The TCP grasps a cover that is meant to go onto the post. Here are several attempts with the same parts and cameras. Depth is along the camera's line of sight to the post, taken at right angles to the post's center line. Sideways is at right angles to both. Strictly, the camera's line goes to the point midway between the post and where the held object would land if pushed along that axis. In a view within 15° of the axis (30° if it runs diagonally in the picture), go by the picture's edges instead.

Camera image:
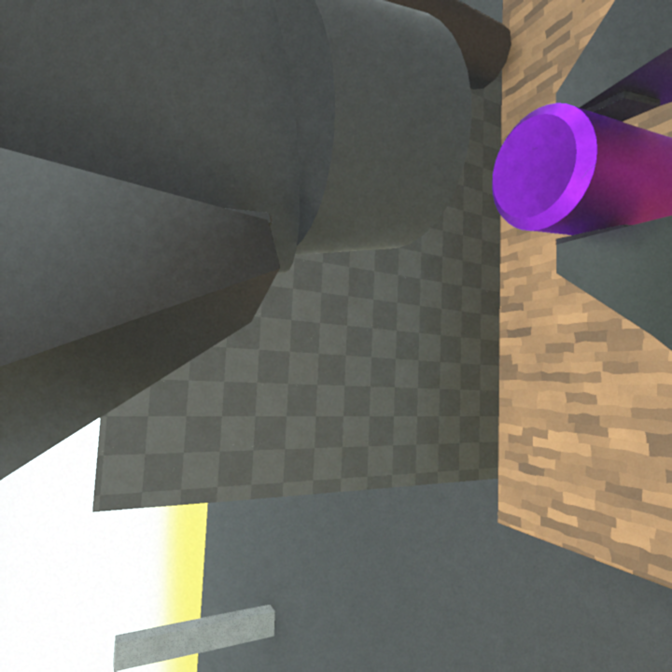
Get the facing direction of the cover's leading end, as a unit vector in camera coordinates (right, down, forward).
[0.84, -0.15, 0.52]

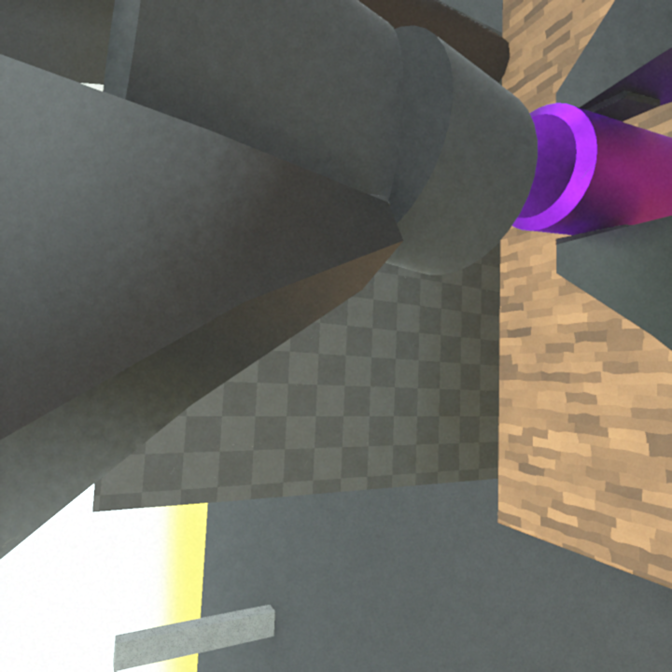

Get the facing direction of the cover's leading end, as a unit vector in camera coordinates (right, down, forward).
[0.79, 0.11, 0.61]

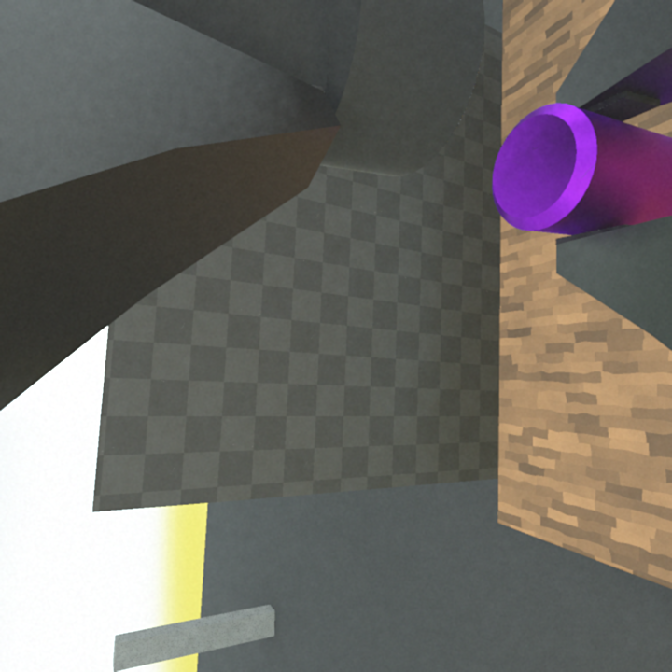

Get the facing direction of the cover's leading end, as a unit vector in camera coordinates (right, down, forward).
[0.87, -0.05, 0.48]

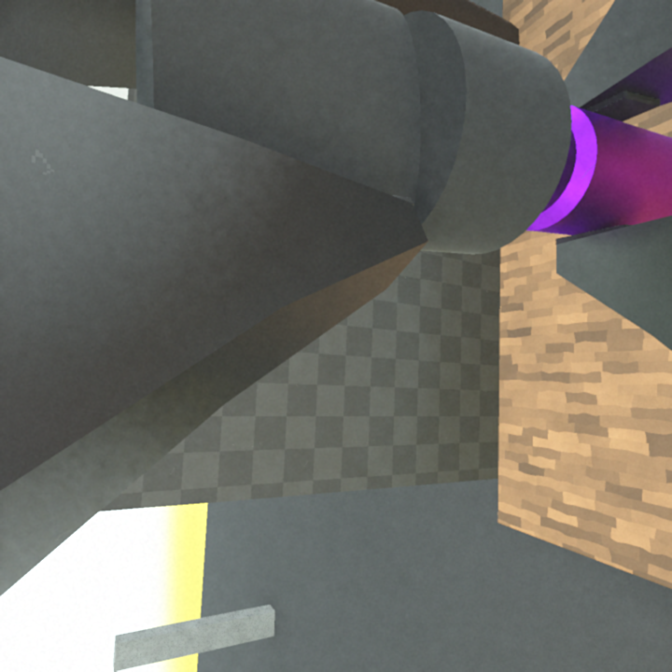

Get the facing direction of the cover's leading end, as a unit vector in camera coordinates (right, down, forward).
[0.88, -0.03, 0.48]
